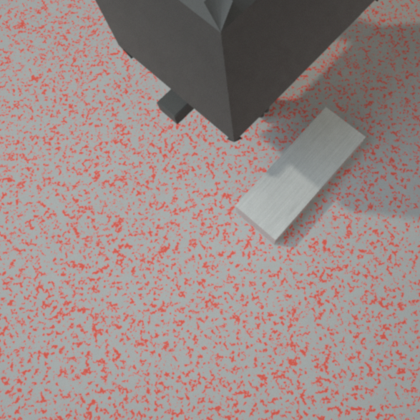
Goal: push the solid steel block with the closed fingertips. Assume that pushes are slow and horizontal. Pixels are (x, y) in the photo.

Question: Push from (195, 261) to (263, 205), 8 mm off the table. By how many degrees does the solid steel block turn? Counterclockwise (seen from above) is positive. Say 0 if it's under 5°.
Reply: 0
